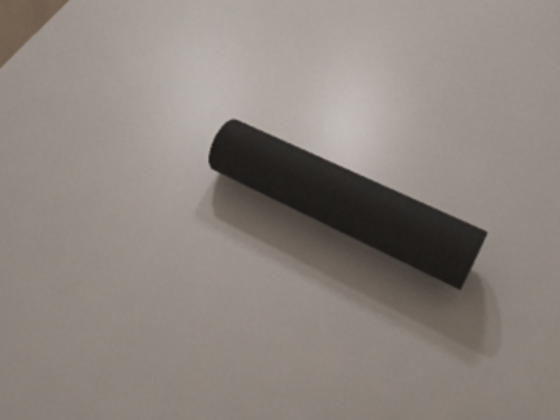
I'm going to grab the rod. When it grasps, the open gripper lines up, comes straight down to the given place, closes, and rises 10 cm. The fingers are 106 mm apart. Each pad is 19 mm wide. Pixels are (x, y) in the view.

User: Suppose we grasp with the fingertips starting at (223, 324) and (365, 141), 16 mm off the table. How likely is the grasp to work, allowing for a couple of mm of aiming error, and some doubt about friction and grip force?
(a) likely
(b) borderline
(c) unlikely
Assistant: b
